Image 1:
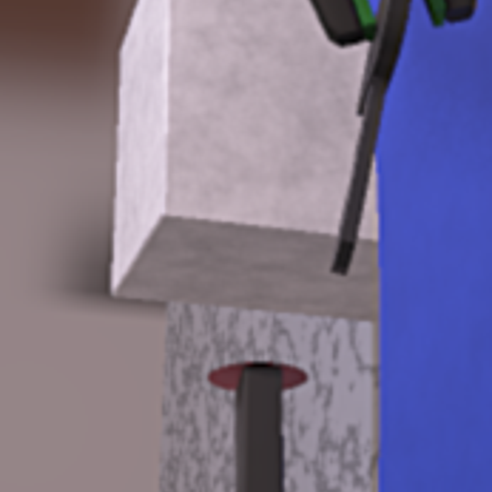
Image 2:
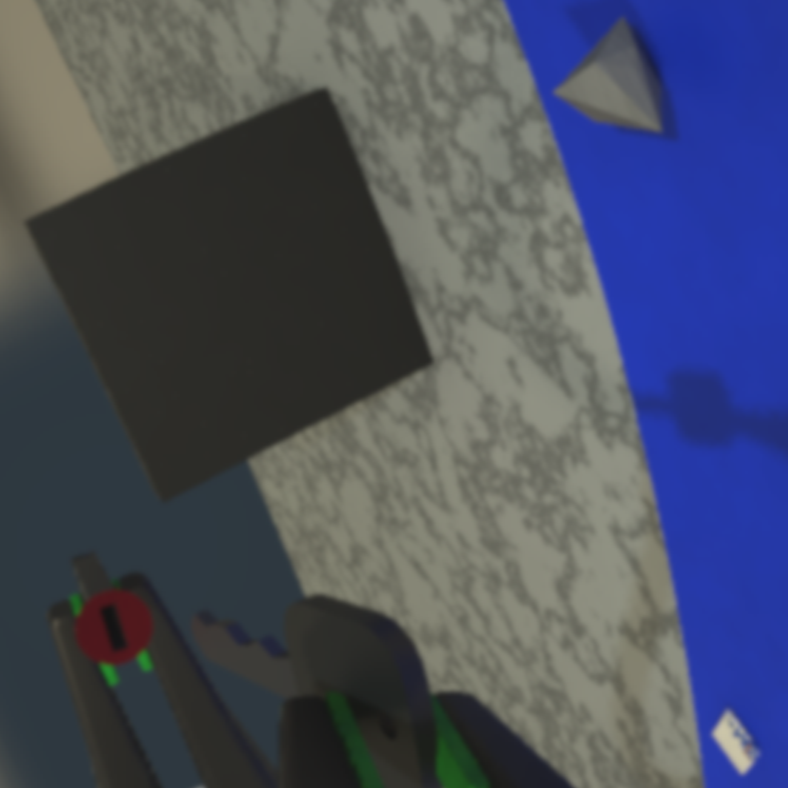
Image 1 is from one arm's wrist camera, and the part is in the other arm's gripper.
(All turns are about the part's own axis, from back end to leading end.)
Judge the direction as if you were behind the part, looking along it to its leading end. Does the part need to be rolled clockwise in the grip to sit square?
yes
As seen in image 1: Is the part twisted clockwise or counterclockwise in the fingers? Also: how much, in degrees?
16° clockwise
